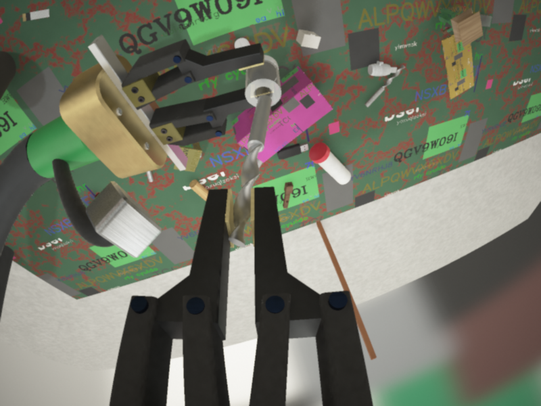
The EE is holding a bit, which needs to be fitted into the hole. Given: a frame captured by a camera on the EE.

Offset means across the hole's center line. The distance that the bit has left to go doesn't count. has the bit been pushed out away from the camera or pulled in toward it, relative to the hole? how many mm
pulled in toward the camera, 4.0 mm

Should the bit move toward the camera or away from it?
away

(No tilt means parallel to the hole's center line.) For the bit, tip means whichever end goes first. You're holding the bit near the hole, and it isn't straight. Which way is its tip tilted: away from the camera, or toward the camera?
away

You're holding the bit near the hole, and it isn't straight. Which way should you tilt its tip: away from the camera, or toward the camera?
toward

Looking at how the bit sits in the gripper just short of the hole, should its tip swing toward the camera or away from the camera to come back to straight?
Its tip should swing 4° toward the camera.

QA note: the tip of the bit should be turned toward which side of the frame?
Left
